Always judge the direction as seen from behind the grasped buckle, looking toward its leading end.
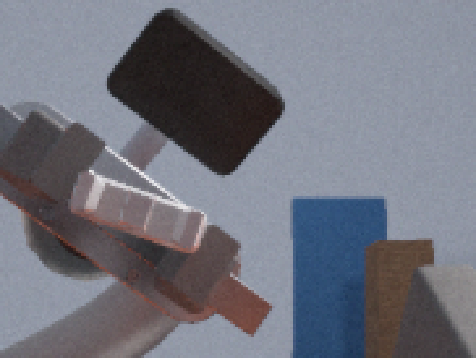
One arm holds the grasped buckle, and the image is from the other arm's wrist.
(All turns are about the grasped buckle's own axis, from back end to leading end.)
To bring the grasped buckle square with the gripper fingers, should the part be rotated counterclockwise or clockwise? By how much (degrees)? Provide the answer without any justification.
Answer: counterclockwise, 17 degrees
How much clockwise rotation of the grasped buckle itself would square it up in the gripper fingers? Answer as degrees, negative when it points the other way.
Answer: -17
